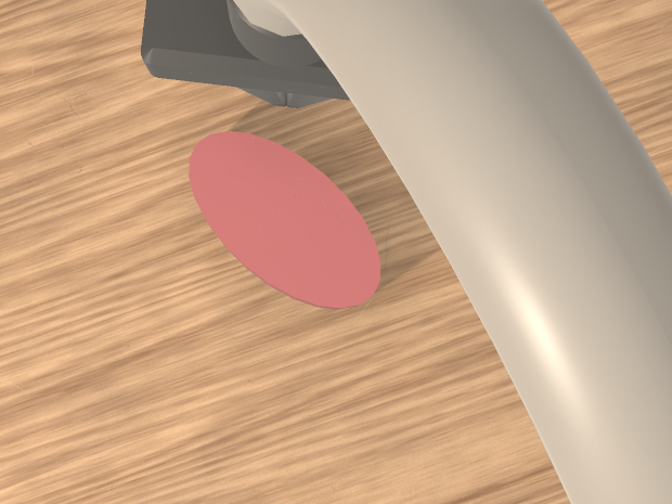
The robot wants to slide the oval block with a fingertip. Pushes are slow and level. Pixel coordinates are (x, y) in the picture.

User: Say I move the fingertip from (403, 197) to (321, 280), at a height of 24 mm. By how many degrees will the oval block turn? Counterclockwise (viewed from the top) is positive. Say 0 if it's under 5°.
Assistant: -35
